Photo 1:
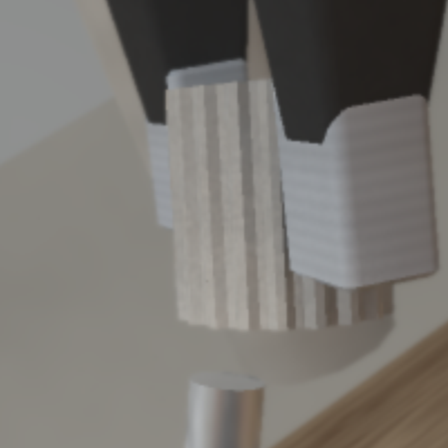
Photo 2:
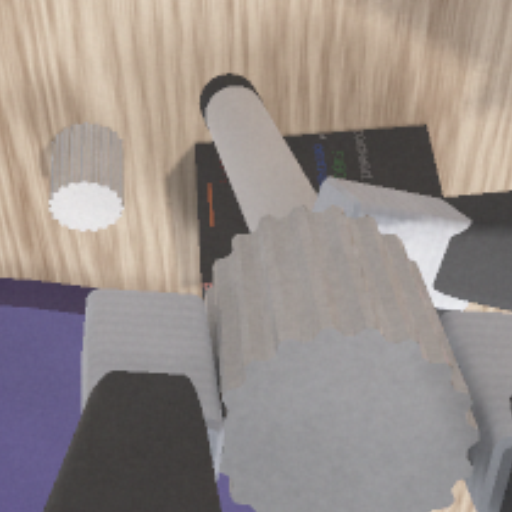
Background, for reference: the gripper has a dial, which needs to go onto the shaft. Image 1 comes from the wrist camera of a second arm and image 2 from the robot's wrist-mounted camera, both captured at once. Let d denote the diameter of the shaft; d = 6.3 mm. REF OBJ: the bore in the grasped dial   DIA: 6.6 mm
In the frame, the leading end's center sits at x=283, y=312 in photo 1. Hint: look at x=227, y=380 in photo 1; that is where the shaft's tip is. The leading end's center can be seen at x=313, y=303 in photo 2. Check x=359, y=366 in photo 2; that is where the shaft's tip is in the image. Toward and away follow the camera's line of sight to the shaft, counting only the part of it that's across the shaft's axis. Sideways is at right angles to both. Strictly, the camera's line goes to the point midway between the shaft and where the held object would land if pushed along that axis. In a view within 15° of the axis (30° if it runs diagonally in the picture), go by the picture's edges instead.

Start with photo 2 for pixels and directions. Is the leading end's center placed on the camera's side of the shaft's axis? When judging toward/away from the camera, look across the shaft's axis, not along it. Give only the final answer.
Yes
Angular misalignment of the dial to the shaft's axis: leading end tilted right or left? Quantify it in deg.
6.2 degrees right
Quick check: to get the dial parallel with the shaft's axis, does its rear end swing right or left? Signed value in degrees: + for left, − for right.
-6.2
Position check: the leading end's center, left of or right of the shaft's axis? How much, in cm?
0.12 cm left
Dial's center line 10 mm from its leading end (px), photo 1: x=278, y=202
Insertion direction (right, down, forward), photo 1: [-0.03, 0.99, 0.17]
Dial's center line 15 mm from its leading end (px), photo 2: x=334, y=397
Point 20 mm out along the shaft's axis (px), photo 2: x=416, y=482
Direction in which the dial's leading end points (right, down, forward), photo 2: [0.08, -0.34, 0.94]
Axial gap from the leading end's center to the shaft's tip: 0.47 cm
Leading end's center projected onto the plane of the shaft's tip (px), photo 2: x=304, y=282
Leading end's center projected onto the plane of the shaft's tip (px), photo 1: x=279, y=361
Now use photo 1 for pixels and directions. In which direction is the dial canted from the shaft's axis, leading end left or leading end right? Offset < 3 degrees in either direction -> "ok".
Right
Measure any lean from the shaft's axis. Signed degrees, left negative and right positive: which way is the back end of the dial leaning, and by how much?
-6.6°
